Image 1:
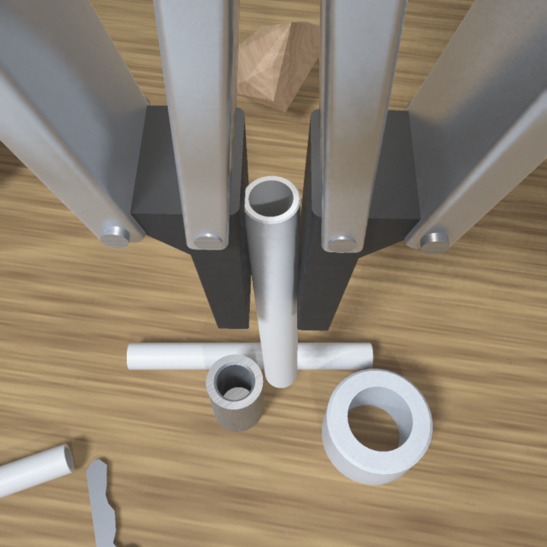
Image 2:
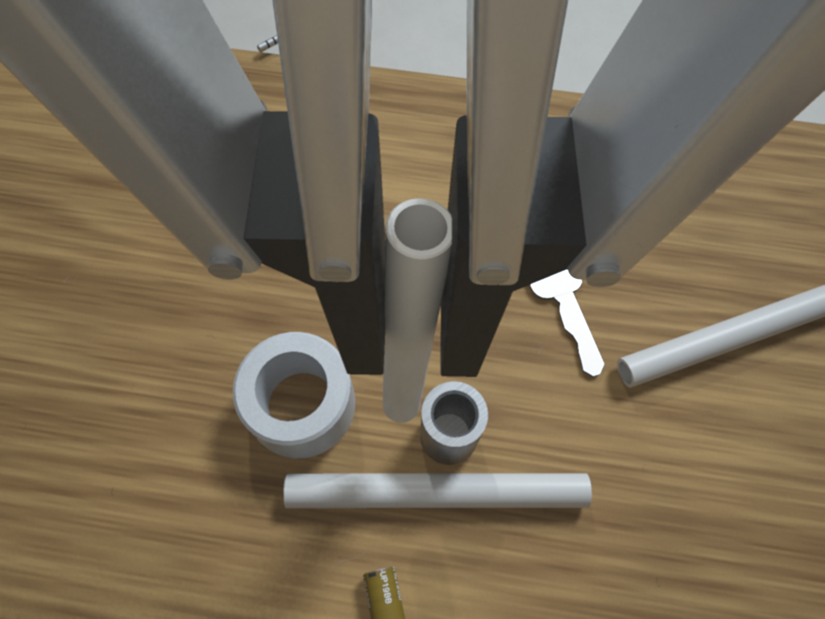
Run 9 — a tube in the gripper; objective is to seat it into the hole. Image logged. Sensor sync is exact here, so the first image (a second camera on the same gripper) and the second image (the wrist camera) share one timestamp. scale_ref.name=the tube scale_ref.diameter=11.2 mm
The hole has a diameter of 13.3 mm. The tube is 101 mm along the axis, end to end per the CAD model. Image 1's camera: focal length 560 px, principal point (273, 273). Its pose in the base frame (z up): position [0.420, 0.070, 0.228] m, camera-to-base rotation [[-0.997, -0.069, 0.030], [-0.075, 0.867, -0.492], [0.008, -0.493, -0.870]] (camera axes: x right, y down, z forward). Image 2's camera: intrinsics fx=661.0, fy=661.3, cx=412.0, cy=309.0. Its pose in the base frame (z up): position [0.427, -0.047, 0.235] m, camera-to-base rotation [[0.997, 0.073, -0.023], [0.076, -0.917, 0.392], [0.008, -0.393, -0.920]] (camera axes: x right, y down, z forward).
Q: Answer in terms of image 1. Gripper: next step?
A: Swing the tube's rear end 2° right, pivoting on its leading end. Move the tube 17 mm left and 1 mm away from the camera. Then slide it straight in.
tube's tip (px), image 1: (281, 372)
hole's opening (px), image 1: (234, 381)
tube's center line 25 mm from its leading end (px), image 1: (279, 346)
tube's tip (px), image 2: (401, 404)
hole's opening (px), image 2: (454, 413)
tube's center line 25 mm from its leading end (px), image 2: (404, 378)
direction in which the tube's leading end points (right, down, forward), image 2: [-0.05, 0.41, 0.91]
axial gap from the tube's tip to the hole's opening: 10 mm
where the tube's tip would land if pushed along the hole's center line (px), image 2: (401, 412)
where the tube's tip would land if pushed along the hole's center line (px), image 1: (280, 381)

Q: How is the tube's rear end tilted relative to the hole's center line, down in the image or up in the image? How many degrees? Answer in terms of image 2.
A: 1° up
